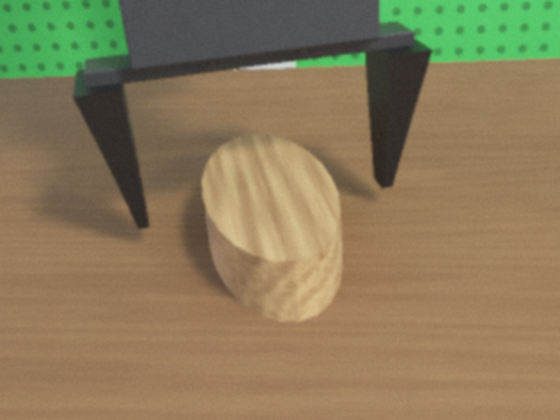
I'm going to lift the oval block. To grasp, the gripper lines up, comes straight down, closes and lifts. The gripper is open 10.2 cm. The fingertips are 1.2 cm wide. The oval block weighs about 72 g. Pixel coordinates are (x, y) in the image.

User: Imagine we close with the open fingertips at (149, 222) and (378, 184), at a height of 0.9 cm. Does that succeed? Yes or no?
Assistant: Yes
